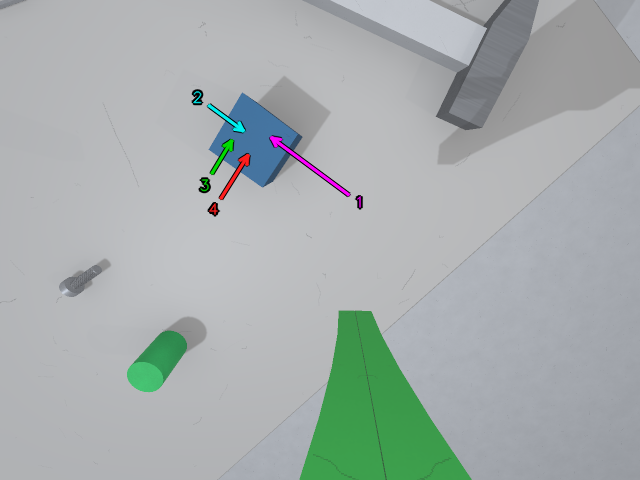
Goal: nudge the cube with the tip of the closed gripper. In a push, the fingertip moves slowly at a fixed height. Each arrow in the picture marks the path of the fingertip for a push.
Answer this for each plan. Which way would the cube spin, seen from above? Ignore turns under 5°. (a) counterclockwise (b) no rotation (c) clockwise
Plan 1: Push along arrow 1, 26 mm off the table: a
